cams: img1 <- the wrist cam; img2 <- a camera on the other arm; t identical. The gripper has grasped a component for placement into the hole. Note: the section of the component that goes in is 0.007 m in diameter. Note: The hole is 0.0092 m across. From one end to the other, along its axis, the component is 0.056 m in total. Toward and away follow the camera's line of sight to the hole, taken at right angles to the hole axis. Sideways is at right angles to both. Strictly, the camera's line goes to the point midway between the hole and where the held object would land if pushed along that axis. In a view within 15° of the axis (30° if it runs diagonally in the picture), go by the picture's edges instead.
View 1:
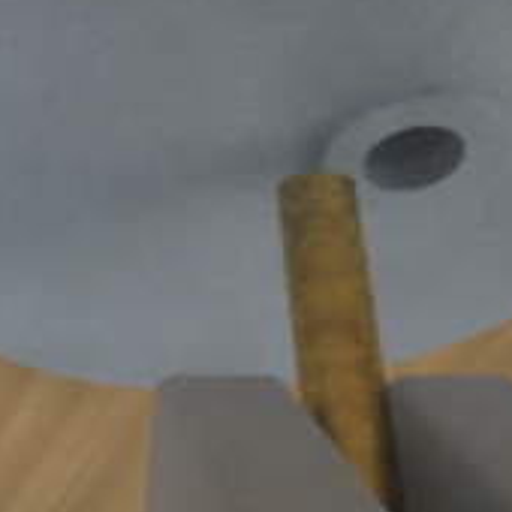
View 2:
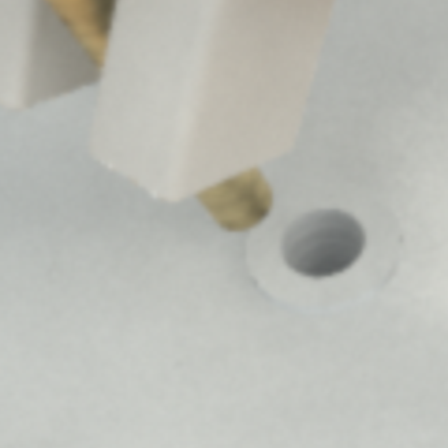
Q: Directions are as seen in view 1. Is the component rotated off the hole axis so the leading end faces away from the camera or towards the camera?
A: Towards
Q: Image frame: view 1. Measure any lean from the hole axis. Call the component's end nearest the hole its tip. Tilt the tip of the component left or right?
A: Left
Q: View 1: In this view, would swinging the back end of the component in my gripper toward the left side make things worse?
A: Yes
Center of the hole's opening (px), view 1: (413, 159)
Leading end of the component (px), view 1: (315, 190)
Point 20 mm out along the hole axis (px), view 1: (485, 336)
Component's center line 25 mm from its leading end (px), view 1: (349, 448)
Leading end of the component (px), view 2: (242, 203)
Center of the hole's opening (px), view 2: (322, 242)
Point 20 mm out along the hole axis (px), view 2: (295, 123)
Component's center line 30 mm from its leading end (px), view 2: (130, 47)
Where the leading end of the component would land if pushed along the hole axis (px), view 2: (246, 217)
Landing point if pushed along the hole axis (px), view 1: (308, 169)
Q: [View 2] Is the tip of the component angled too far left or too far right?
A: Too far right
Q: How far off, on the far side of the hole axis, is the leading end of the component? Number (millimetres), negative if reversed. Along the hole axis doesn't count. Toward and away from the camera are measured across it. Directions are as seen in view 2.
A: 6
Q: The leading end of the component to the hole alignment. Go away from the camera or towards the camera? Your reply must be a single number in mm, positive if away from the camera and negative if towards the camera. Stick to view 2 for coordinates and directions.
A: -6
